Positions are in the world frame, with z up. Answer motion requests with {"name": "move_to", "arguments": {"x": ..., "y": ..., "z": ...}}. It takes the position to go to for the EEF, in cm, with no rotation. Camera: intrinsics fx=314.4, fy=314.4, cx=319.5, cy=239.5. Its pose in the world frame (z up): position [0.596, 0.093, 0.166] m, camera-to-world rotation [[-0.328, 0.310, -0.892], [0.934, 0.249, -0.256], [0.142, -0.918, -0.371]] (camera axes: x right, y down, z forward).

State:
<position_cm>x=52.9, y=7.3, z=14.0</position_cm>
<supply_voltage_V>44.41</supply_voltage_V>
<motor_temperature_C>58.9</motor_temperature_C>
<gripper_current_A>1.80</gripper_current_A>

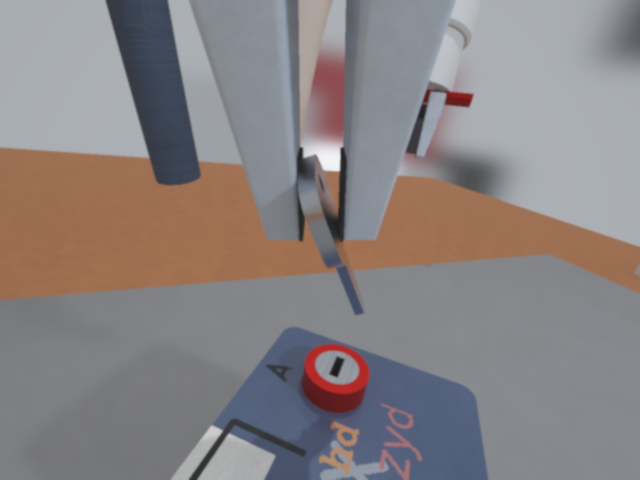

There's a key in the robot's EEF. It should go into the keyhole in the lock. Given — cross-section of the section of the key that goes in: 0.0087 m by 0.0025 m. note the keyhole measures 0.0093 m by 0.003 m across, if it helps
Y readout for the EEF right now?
7.3 cm
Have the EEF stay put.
{"name": "move_to", "arguments": {"x": 52.9, "y": 7.3, "z": 14.0}}
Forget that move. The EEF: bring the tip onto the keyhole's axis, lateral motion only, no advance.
{"name": "move_to", "arguments": {"x": 52.5, "y": 6.9, "z": 14.0}}
